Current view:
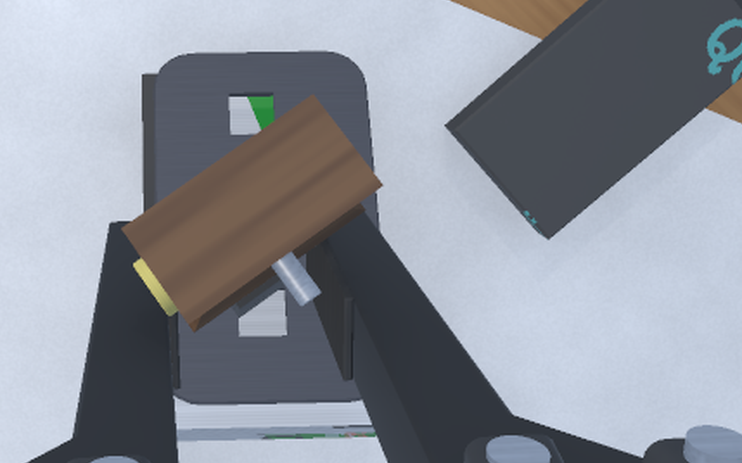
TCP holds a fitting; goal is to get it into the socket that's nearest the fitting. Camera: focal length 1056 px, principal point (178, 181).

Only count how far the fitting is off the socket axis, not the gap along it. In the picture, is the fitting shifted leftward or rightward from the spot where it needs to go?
It's shifted leftward.
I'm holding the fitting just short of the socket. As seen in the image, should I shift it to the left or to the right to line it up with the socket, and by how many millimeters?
To the right, 6 mm
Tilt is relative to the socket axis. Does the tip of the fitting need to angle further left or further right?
Further left
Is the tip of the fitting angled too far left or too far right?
Too far right
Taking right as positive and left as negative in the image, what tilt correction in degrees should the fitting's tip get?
-3°
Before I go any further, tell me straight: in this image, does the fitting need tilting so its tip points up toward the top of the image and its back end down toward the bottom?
No
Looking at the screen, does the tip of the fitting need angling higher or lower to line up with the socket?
Lower
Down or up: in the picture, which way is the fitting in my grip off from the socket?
down
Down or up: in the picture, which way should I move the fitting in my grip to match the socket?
up
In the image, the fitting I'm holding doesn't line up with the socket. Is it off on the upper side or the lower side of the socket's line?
lower
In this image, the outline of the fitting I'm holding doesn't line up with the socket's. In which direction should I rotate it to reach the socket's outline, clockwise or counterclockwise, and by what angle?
Clockwise, 34°.
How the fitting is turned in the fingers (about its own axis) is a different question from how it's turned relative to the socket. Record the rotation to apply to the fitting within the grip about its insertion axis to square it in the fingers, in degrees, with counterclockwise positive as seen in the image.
-32°
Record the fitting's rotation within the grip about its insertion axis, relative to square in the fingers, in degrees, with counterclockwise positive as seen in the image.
+32°
